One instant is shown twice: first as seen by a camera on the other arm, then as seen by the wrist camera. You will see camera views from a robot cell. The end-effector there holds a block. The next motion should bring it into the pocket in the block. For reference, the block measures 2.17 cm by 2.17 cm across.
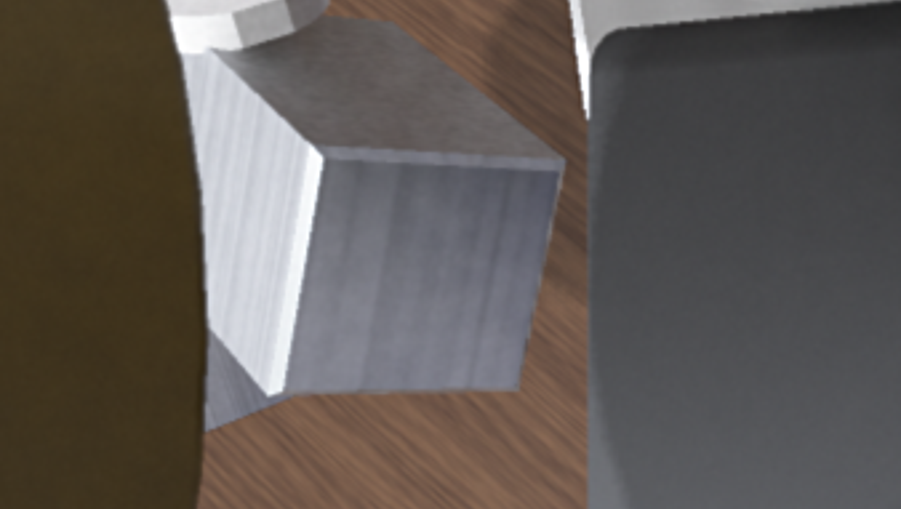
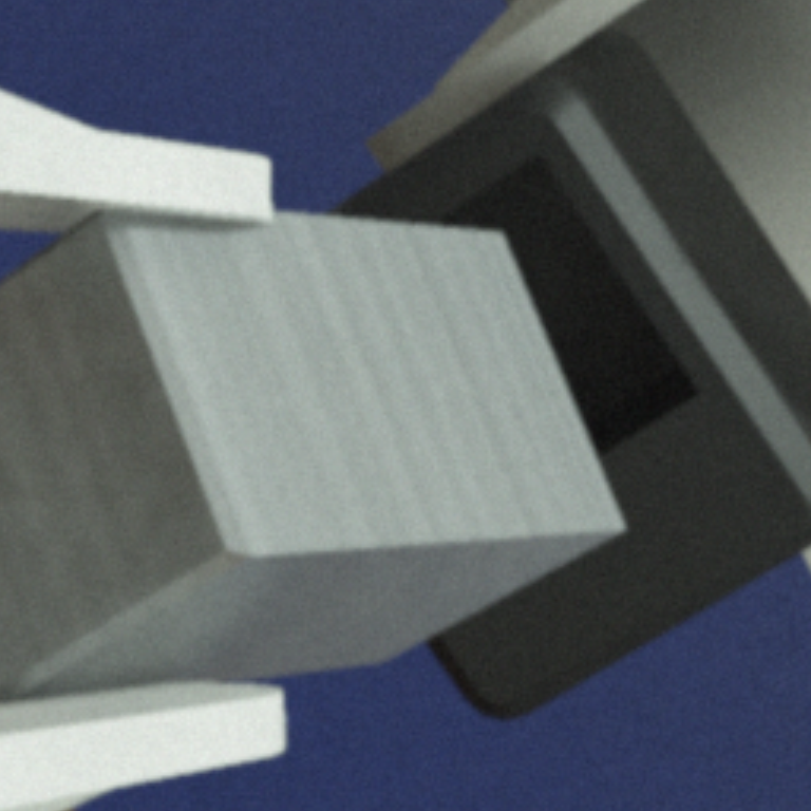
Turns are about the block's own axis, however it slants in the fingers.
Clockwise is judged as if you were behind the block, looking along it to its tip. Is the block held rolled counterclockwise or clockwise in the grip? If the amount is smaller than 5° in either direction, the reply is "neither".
counterclockwise
